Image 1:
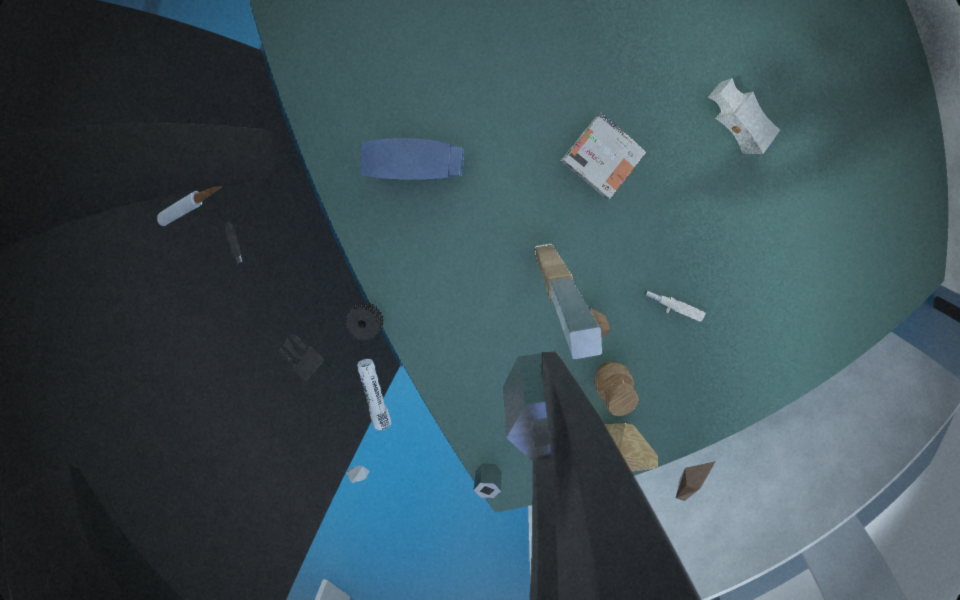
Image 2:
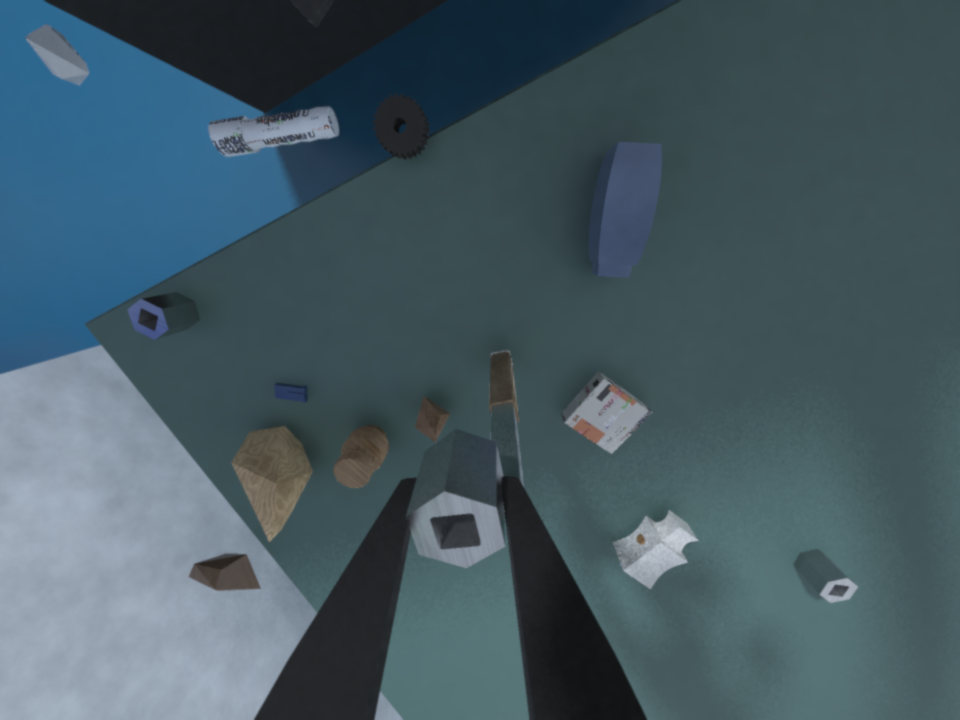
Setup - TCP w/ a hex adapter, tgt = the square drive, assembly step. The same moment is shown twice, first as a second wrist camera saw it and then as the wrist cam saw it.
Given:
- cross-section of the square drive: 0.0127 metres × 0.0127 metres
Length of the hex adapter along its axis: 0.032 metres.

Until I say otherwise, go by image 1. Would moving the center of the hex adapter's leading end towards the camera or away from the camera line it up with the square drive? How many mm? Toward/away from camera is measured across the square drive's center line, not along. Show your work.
Image 1: leading end at (539, 381), square drive at (586, 343)
Image 2: leading end at (464, 463), square drive at (507, 498)
Let g be the gap along the axis, d the offset away from image 1's camera, and s the offset to the right in image 1
s ≈ -22.7 mm
In image 1 it looks 6.4 mm out along the axis: 0.5 g + 0.85 d + 0.14 s = 6.4
In image 2 it looks -15.6 mm across the axis (right is positive): -0.96 d + 0.29 s = -15.6
Solving: g = 3.2 mm, d = 9.4 mm
Answer: 9.4 mm towards

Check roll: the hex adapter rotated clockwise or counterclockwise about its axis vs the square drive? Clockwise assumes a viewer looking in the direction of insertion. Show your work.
Across its leading end, its midline runs from (505, 386) to (573, 375)
Matched to the square drive, that would run from (505, 387) to (573, 374)
So it's rolled about 2° clockwise
Answer: clockwise

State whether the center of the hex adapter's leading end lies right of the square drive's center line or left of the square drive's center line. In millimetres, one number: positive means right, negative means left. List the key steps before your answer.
Leading end at (539, 381), square drive at (586, 343)
Gap along the axis ≈ 2.9 mm
Pushed straight on, it lands at (539, 377)
Its miss has a component of 54.7 px left
Scale that way ≈ 2.41 px/mm
Offset = 54.7 / 2.41 = 22.7 mm
Answer: -22.7
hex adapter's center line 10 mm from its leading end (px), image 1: (542, 395)
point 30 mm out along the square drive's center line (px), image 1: (603, 384)
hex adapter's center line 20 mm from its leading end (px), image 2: (459, 502)
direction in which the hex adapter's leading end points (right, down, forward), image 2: [0.05, -0.40, 0.91]
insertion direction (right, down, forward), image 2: [0.05, -0.35, 0.94]
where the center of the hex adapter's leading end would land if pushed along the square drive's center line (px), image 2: (465, 458)
